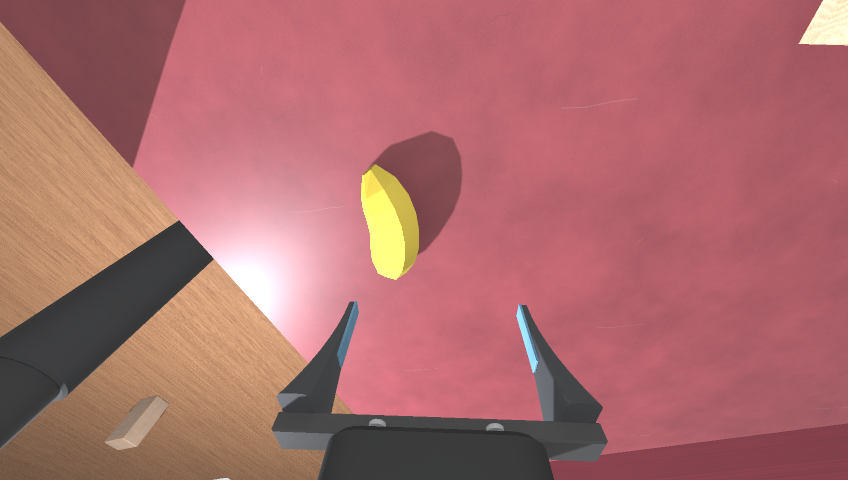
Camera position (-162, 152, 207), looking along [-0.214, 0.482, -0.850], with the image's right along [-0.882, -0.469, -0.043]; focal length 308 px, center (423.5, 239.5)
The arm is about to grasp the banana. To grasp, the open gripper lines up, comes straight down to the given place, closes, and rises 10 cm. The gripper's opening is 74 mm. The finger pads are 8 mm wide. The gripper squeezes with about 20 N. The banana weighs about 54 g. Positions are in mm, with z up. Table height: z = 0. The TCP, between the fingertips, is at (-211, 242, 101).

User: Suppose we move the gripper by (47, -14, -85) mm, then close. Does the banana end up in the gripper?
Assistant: No

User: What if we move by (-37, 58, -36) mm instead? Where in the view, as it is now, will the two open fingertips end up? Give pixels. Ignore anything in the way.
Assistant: (389, 343) and (498, 346)

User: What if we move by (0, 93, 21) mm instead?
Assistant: (288, 439) and (421, 444)
